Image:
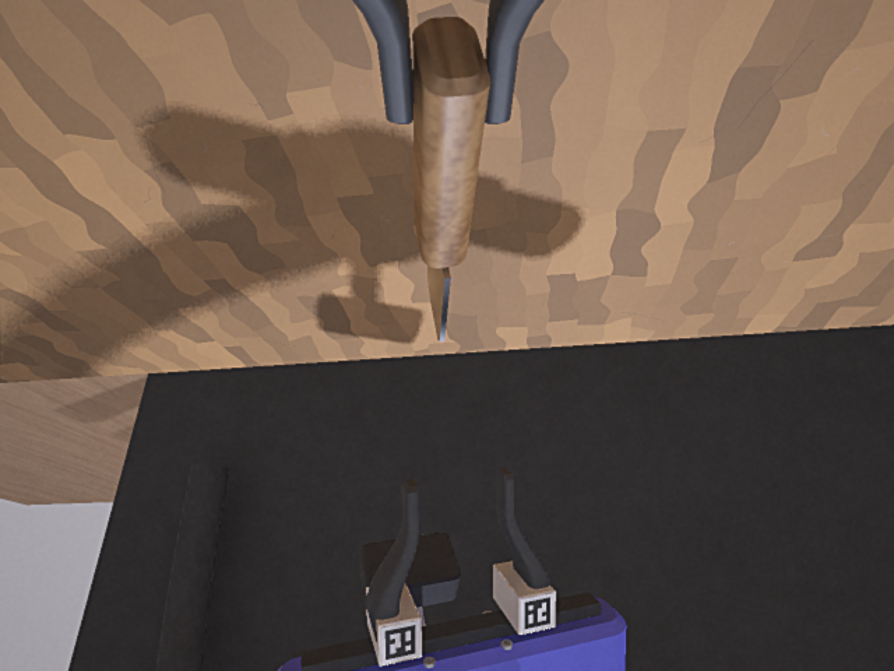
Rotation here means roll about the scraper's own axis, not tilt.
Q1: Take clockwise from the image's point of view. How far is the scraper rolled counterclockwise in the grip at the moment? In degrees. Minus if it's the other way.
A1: +10

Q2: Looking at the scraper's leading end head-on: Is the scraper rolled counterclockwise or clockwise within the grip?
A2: clockwise
